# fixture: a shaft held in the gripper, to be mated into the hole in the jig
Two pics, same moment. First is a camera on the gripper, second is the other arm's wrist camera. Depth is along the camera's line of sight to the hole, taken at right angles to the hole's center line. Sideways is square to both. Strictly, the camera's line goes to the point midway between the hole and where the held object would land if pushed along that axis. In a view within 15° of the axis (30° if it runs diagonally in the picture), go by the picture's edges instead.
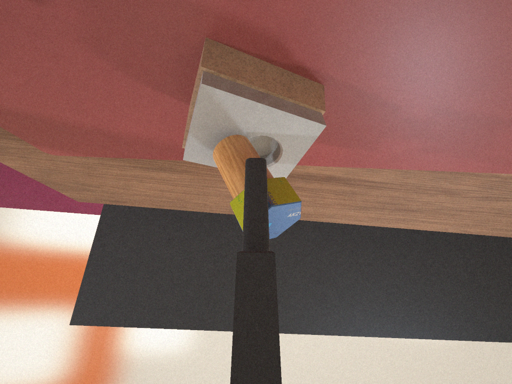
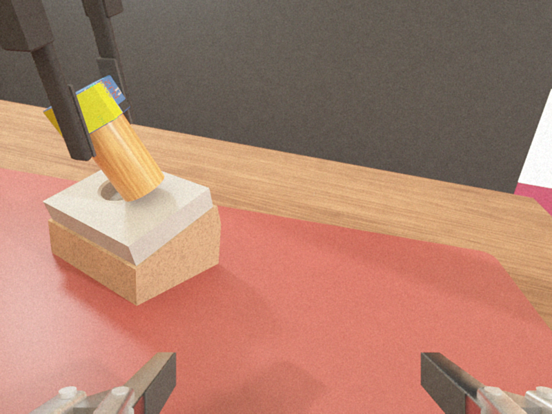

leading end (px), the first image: (232, 151)
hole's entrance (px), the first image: (259, 153)
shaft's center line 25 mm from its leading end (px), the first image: (246, 176)
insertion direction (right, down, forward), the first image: [-0.07, -0.80, 0.60]
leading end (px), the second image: (144, 187)
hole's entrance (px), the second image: (124, 185)
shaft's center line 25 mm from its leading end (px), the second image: (119, 152)
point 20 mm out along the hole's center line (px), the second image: (115, 158)
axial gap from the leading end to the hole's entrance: 5.2 mm
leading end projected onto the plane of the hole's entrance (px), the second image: (146, 194)
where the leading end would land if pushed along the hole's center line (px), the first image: (232, 146)

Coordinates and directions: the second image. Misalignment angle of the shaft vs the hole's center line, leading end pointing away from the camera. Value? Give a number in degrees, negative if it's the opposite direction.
-14

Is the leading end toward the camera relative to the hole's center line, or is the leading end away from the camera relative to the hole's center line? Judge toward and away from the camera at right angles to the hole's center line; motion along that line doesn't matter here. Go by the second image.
toward

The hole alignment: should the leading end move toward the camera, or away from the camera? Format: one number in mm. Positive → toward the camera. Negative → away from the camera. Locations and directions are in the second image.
-18.5

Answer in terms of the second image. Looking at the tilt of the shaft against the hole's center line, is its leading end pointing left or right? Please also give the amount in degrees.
16° right

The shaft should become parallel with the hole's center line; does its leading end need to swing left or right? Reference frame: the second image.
left

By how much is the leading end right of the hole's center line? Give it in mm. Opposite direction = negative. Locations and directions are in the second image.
10.7
